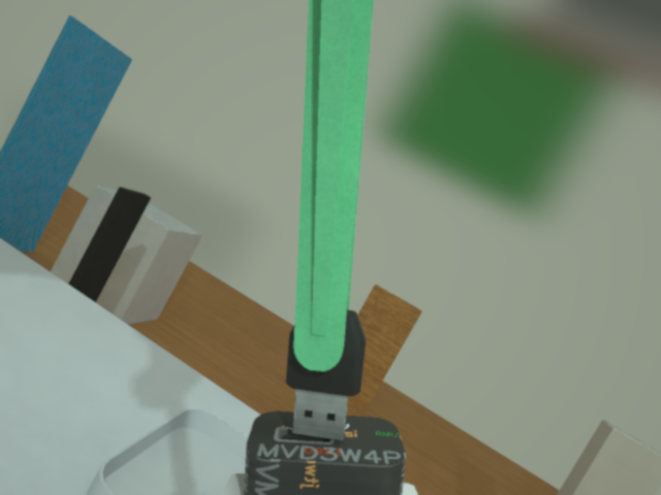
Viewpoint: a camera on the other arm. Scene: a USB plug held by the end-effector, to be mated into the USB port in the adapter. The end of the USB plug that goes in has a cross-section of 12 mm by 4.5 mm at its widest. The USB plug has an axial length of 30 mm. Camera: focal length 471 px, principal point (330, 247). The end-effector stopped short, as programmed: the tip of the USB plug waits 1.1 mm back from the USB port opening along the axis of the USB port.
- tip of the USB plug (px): (318, 432)
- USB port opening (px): (304, 435)
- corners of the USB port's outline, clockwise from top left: (278, 428), (330, 431), (330, 442), (276, 439)
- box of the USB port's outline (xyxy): [276, 428, 330, 442]
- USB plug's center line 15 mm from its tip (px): (324, 373)
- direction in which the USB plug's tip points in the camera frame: [-0.09, 0.98, 0.19]
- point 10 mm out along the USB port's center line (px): (307, 395)
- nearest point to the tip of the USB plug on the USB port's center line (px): (304, 431)
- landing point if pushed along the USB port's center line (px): (318, 436)
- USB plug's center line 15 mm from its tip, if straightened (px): (323, 371)
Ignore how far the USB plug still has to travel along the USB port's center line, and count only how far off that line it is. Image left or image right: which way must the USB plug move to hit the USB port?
Image left
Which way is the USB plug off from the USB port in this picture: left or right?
right
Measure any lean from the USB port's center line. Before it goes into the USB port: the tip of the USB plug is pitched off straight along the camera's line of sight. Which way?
Away from the lens
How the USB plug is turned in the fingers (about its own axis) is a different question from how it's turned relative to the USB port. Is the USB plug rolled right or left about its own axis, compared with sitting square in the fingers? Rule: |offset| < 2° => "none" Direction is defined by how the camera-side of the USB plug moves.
none
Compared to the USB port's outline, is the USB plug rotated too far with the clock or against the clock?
with
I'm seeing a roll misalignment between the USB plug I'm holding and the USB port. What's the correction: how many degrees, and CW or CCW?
6° CCW
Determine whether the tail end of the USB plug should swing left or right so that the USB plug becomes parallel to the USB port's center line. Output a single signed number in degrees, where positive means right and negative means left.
-1
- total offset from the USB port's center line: 3.4 mm
